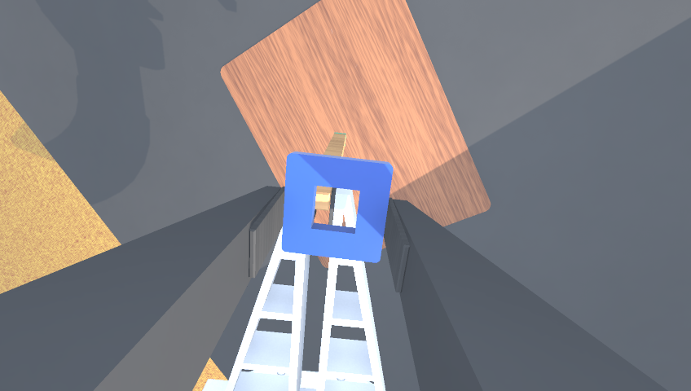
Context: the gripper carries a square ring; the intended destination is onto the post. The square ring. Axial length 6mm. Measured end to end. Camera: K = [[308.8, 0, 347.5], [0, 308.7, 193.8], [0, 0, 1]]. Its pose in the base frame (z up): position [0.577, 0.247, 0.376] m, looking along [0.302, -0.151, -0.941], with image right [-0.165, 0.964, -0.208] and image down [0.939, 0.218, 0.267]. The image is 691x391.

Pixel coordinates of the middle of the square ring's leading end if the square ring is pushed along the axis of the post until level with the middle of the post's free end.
[336, 203]
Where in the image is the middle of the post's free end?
[319, 201]
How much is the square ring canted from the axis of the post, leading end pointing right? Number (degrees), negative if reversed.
3
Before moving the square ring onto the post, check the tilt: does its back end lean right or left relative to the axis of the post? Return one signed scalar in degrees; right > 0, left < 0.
-3
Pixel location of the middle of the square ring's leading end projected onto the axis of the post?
[319, 203]
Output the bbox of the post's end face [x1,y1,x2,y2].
[311, 193, 328, 209]
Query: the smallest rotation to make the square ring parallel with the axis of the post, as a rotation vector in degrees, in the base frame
[-3, 4, -1]
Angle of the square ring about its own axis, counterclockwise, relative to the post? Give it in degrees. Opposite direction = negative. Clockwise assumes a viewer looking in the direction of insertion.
0
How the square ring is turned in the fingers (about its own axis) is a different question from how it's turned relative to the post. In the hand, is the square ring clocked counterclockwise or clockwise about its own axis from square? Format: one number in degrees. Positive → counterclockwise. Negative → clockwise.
0
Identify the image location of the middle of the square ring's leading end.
[336, 205]
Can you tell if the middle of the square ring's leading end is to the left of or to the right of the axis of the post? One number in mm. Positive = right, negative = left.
6
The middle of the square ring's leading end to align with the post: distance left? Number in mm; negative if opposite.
6
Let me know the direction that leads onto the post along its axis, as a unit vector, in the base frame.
[0.00, -0.19, -0.98]
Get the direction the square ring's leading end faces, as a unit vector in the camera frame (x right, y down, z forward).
[0.05, -0.23, 0.97]
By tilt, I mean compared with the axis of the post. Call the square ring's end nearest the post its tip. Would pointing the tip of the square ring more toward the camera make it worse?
No
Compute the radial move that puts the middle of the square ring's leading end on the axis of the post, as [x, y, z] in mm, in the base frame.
[0.4, -5.4, 1.1]
